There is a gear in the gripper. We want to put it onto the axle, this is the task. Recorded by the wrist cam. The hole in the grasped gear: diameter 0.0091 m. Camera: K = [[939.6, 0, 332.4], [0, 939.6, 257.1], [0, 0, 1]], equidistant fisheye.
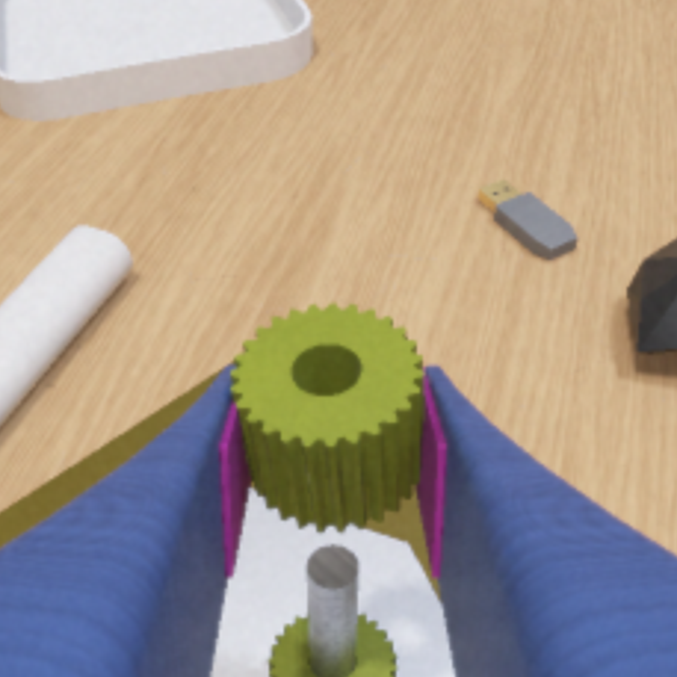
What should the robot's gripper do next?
Tilt the gear's top 4° right, pivoting on its lower end. Shift the gear 0.05 cm left and 0.28 cm to the near side. Then push it straight on.
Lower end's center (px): [336, 460]
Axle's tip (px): [332, 566]
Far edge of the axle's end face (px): [332, 544]
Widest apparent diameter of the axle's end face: 53 px
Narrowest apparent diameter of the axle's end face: 44 px
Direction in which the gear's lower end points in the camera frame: [0.07, 0.75, 0.65]
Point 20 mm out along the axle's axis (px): [332, 495]
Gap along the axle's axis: 2.46 cm
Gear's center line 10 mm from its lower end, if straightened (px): [336, 415]
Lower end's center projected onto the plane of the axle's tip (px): [336, 552]
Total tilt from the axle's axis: 4°
